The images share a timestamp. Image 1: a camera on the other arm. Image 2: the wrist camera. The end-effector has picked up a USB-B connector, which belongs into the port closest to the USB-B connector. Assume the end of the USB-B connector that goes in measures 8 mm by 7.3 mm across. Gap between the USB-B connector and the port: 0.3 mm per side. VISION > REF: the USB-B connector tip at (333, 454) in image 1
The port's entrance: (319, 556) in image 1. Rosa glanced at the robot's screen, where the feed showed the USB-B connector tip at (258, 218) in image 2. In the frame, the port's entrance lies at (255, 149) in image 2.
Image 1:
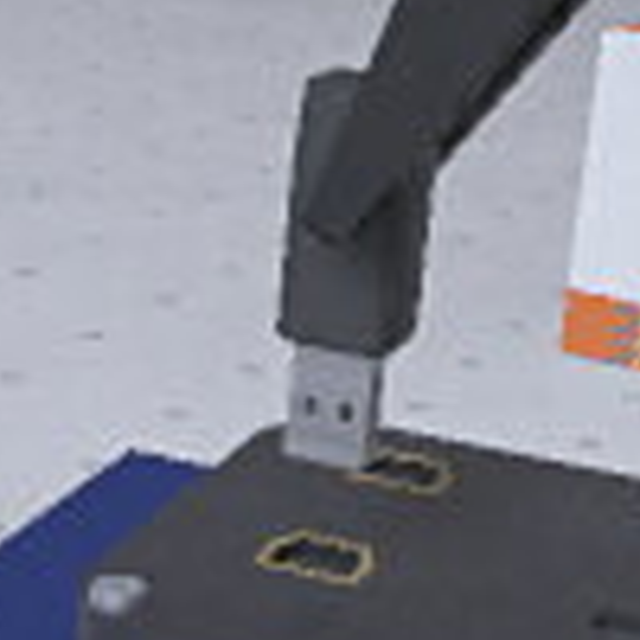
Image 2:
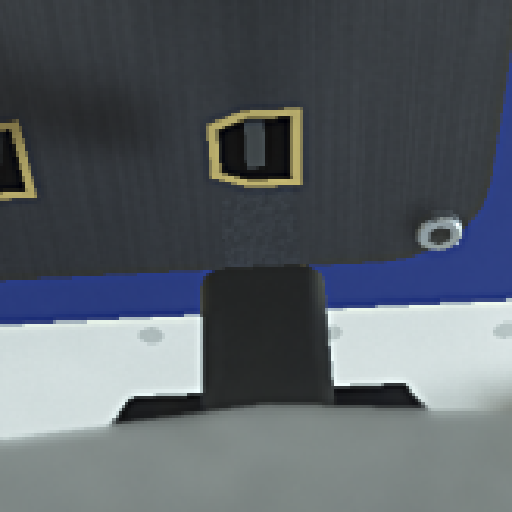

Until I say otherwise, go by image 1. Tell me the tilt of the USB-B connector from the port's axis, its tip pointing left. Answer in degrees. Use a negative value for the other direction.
0
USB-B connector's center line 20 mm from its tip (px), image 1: (355, 256)
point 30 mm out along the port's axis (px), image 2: (266, 365)
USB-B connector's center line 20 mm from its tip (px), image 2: (266, 370)
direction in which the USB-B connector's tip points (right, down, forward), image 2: [-0.05, -0.79, 0.61]
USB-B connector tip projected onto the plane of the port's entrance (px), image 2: (255, 147)
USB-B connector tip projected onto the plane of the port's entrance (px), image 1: (322, 557)
